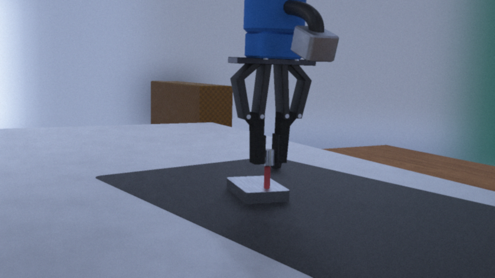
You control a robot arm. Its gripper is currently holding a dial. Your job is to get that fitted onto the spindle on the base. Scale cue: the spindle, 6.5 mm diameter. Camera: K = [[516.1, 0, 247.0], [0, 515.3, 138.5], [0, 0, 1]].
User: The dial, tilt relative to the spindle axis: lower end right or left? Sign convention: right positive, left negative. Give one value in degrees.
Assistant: +1
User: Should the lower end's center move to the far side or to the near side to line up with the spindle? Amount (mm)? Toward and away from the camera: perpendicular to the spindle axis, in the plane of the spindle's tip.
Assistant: Hard to tell from this view: probably between 12.0 mm to the near side and 12.0 mm to the far side. A closer look or another angle would help.
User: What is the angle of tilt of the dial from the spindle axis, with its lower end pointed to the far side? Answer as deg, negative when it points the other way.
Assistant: -2
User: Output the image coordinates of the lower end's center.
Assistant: (267, 164)
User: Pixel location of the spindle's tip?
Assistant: (267, 166)
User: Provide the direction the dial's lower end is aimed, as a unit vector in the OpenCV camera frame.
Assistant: [-0.02, 1.00, 0.09]
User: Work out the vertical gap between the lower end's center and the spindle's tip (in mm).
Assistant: 1.5 mm
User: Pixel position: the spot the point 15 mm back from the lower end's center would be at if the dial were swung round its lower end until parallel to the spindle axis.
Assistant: (268, 150)
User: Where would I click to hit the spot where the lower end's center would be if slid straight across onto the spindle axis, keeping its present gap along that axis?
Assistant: (267, 164)
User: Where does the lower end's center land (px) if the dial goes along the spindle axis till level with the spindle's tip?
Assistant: (267, 166)
